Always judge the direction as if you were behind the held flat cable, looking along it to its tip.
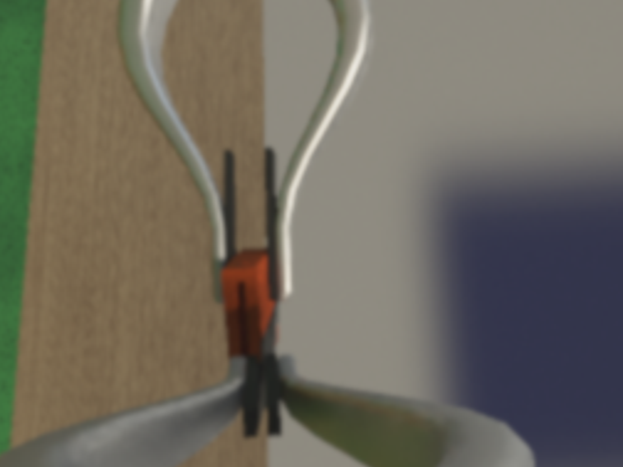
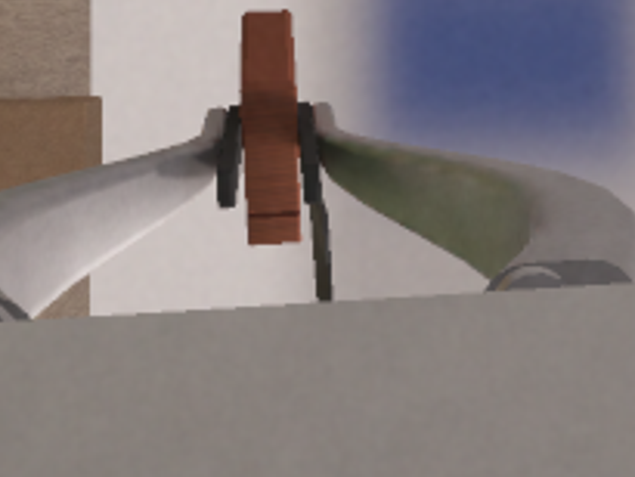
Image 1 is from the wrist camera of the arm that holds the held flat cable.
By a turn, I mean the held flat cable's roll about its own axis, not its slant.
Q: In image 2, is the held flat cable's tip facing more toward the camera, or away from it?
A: toward
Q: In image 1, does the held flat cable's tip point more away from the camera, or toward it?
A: away
